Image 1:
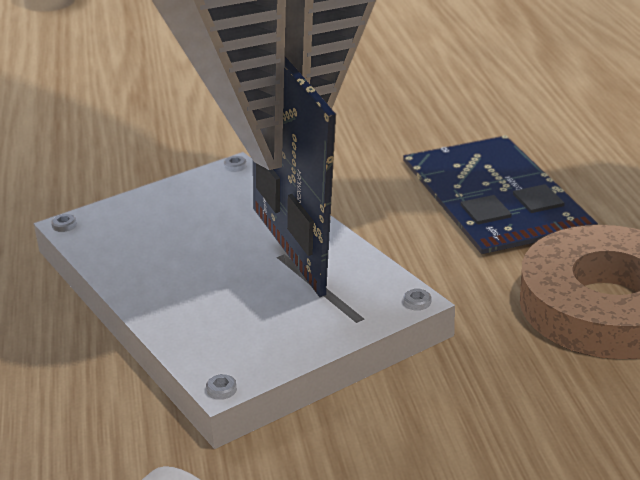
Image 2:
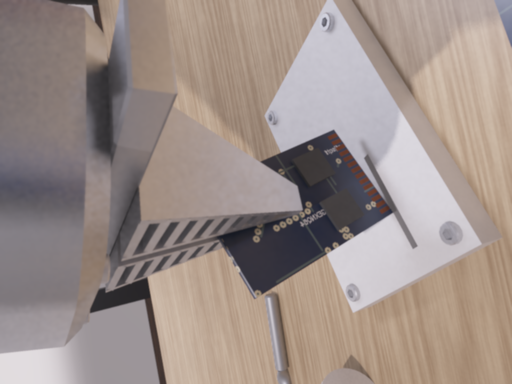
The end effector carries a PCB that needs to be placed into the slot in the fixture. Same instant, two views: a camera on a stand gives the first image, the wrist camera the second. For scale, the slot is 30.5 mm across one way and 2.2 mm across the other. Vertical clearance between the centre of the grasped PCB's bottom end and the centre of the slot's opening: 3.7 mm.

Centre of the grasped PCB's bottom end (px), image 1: (288, 251)
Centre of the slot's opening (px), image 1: (318, 287)
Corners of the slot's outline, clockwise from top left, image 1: (276, 257), (284, 254), (365, 319), (356, 323)
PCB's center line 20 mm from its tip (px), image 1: (289, 183)
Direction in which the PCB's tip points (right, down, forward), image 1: [-0.03, 0.69, 0.72]
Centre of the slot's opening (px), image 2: (389, 199)
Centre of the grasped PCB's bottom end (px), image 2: (361, 171)
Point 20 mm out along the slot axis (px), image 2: (333, 211)
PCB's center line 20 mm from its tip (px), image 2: (312, 197)
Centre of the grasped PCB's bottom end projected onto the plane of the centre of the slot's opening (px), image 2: (371, 169)
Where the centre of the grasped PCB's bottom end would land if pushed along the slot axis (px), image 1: (289, 265)
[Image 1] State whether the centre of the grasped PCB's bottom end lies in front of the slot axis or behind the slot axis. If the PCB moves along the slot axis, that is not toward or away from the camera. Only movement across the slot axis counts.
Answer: Behind
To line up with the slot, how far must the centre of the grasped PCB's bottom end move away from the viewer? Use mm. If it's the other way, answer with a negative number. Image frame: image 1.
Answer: -9
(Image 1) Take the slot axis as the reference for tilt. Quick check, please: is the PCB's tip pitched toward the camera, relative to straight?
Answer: No
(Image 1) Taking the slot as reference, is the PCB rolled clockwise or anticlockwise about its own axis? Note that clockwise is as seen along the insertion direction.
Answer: Clockwise
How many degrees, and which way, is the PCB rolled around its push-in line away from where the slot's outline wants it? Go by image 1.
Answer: 4° clockwise.
